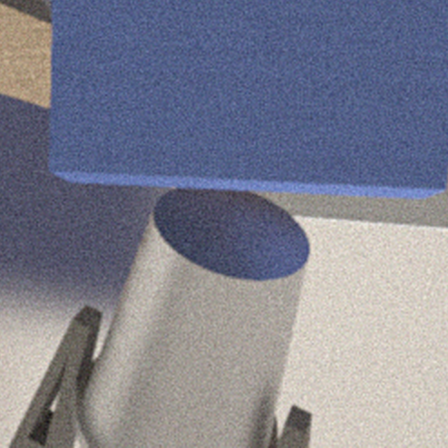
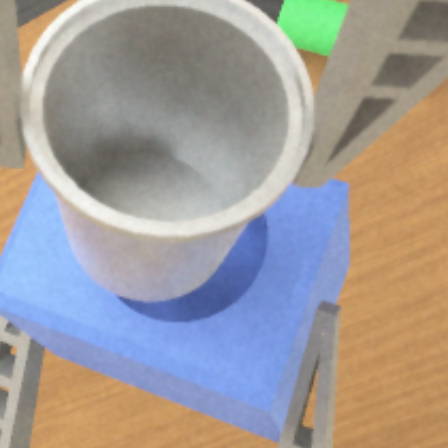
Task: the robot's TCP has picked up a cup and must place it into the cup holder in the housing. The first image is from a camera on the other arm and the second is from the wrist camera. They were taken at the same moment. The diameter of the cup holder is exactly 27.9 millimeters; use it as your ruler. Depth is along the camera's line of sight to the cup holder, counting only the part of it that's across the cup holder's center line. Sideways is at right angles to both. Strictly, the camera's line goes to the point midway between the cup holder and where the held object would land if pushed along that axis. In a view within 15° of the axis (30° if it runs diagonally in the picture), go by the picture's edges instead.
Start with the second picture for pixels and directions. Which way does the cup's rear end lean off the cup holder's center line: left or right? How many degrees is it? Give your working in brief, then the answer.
Tip at (148, 223)
30 mm back along its center line: (162, 129)
If it were straight, that would be at (103, 146)
The difference has a component of 59.9 px right
At about 8.21 px/mm, that's 59.9 / 8.21 = 7.3 mm
Its rear end leans asin(7.3 / 30) = 14° that way, so its tip points left
Answer: 14° right
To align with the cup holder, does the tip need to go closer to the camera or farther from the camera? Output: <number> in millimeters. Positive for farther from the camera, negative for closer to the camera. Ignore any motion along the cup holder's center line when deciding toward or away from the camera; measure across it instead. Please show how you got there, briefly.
The second picture: tip at (148, 223), cup holder at (180, 236)
The first picture: tip at (232, 227), cup holder at (222, 143)
Let g be the gap along the axis, d the offset away from the second picture's camera, and s the offset to the right in the second picture
s ≈ -3.3 mm
In the second picture it looks 3.9 mm out along the axis: 0.34 g + 0.94 d + 0.03 s = 3.9
In the first picture it looks 12.4 mm out along the axis: 0.95 g - 0.21 d - 0.24 s = 12.4
Solving: g = 12.2 mm, d = -0.2 mm
Answer: 0.2
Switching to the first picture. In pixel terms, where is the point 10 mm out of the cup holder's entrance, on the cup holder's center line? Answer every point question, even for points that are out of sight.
(219, 206)
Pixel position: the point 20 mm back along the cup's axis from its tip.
(200, 334)
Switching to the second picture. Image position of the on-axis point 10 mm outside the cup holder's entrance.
(169, 217)
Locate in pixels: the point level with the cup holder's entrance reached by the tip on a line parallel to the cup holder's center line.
(162, 247)
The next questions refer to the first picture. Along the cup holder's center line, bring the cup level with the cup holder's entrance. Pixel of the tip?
(236, 149)
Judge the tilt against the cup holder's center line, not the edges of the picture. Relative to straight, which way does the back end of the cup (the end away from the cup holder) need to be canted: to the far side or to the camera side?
Camera side
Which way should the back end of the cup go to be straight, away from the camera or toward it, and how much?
Toward the camera, 9 degrees.
